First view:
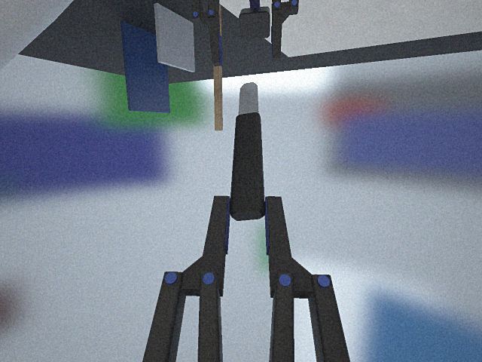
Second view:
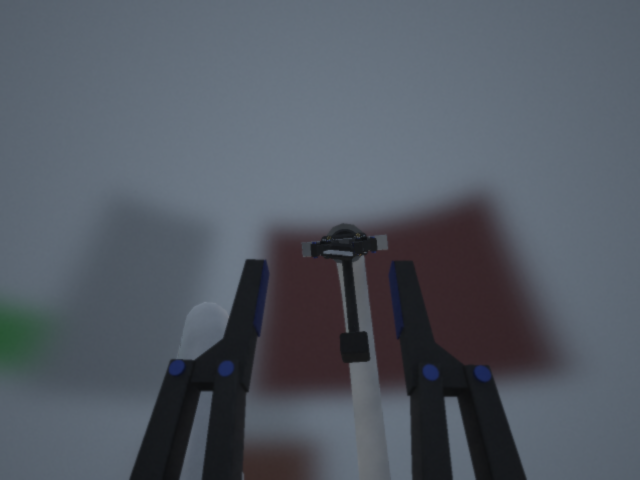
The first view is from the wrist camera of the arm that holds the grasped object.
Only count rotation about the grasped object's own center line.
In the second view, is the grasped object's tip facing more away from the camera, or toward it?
Toward
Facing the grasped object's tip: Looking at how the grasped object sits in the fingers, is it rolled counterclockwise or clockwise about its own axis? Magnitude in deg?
Clockwise, 10.5°
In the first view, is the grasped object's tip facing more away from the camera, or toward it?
Away
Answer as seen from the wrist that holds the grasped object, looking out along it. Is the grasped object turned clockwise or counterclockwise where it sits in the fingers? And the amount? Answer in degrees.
Counterclockwise, 10.5°
